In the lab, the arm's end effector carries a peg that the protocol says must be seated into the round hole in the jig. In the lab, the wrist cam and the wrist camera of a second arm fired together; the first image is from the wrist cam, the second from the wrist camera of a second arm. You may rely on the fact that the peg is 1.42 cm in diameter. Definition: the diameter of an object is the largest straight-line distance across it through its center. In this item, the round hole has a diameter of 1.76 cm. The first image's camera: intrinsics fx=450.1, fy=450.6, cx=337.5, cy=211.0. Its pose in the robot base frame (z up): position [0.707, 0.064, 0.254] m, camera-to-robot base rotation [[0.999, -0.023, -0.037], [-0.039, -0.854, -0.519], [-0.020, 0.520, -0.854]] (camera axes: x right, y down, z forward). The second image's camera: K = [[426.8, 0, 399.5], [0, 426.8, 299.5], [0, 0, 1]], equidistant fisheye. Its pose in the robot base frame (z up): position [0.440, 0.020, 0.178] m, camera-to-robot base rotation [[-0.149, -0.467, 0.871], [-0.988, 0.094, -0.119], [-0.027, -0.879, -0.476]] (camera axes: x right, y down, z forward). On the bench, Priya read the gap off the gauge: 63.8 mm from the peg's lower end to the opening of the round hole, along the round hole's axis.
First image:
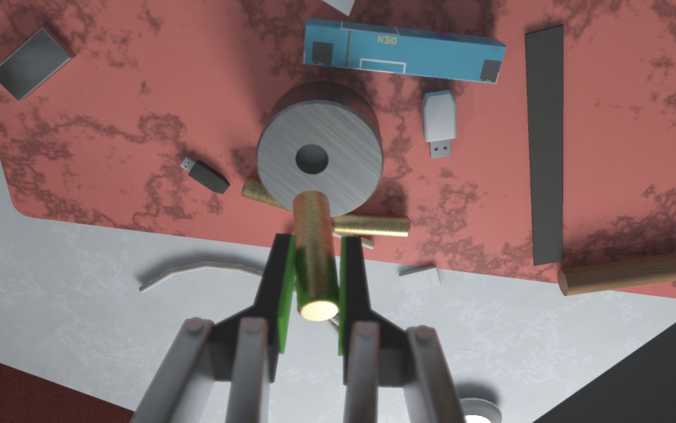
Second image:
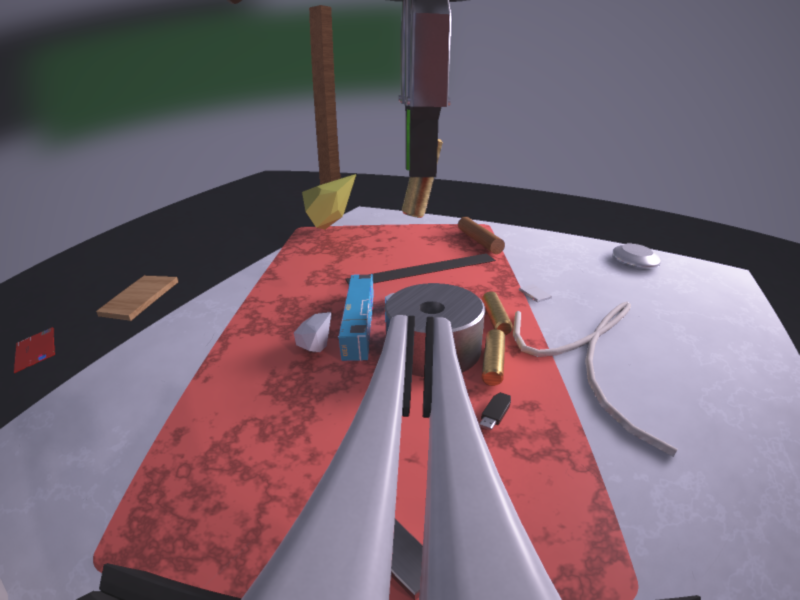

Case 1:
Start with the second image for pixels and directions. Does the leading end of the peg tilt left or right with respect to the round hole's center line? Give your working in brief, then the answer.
Leading end at (412, 215)
20 mm back along its center line: (420, 184)
If it were straight, that would be at (411, 183)
The difference has a component of 8.3 px right
At about 1.65 px/mm, that's 8.3 / 1.65 = 5.0 mm
Its back end leans asin(5.0 / 20) = 14° that way, so its leading end points left
Final answer: Left

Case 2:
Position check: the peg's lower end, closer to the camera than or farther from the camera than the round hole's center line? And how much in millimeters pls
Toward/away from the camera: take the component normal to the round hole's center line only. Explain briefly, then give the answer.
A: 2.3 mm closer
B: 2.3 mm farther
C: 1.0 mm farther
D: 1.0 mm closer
The second image: leading end at (412, 215), round hole at (431, 307)
The first image: leading end at (310, 200), round hole at (312, 159)
Let g be the gap along the axis, d the offset away from the second image's camera, and s the offset to the right in the second image
s ≈ -12.2 mm
In the second image it looks 56.5 mm out along the axis: 0.87 g + 0.49 d + 0.01 s = 56.5
In the first image it looks 2.1 mm across the axis (right is positive): 1.0 d + 0.02 s = 2.1
Solving: g = 63.8 mm, d = 2.3 mm
Final answer: B

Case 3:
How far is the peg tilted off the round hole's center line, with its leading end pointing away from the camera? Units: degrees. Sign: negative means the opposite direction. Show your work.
If it were straight, the peg would be seen about 73° from end-on
It's seen about 82° from end-on
Its back end leans 82 - 73 = 9° farther from the camera, so its leading end points closer to the camera
Final answer: -9

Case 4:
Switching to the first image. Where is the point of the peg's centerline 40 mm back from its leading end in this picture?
(317, 286)

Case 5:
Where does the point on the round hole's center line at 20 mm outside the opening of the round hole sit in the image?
(309, 176)

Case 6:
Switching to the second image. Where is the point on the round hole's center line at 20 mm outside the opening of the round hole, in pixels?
(432, 280)

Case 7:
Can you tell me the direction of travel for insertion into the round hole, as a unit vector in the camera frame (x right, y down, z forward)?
[0.03, 0.88, 0.48]

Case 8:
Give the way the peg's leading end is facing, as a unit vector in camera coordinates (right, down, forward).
[-0.23, 0.92, 0.33]

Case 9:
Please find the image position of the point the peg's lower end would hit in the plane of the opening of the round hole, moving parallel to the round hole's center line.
(413, 305)

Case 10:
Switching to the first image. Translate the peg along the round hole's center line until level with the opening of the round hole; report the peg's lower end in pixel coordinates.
(319, 138)
